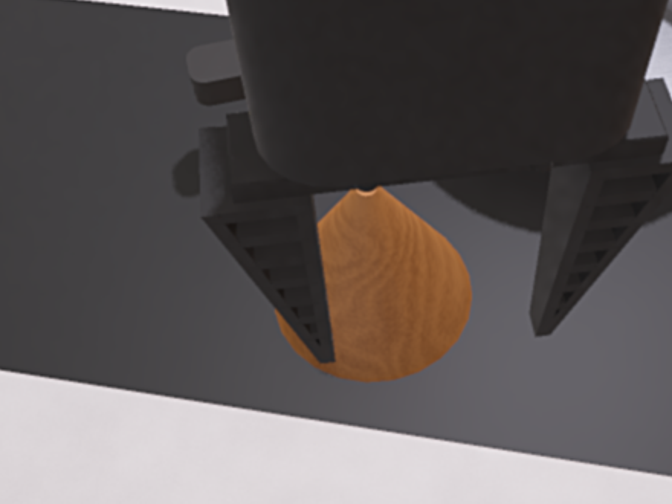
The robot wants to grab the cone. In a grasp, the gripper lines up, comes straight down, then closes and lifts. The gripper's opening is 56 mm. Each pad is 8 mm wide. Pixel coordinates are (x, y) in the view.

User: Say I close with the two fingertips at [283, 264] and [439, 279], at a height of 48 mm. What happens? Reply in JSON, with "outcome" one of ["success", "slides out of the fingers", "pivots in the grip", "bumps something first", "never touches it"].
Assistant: {"outcome": "never touches it"}
